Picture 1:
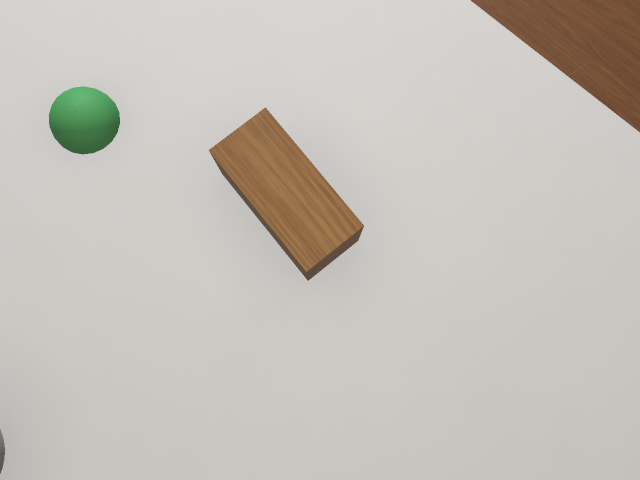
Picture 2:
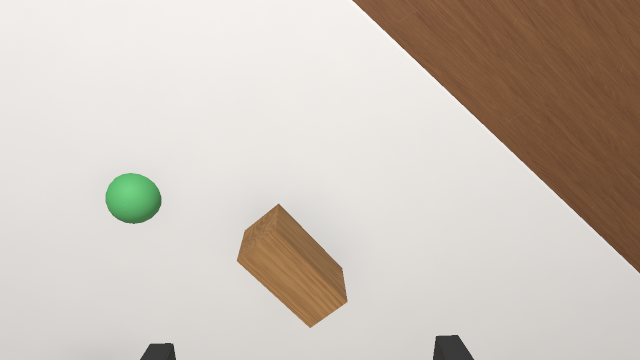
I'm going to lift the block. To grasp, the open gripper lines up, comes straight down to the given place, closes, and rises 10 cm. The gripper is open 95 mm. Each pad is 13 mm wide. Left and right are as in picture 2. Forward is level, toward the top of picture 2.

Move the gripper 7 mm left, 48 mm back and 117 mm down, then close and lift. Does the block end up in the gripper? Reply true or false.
true
